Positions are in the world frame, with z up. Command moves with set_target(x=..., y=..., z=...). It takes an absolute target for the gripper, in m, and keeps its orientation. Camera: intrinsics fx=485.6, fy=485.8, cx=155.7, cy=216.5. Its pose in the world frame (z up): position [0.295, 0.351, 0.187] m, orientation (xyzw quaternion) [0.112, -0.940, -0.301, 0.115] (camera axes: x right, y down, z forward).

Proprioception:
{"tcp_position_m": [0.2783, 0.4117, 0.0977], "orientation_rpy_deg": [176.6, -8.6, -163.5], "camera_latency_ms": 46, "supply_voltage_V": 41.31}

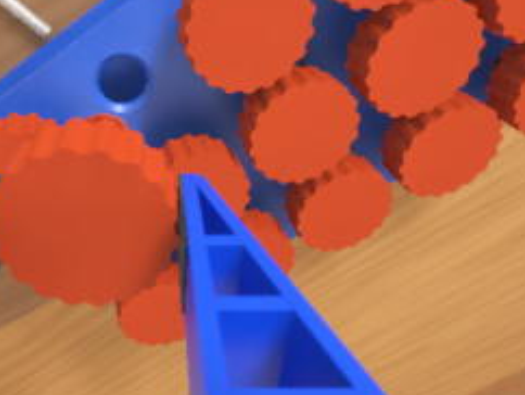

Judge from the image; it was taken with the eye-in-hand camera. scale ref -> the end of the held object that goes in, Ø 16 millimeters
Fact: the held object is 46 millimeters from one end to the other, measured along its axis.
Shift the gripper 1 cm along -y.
set_target(x=0.2783, y=0.4017, z=0.0977)

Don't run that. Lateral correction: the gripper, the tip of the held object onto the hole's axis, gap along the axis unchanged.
set_target(x=0.2697, y=0.4090, z=0.0977)
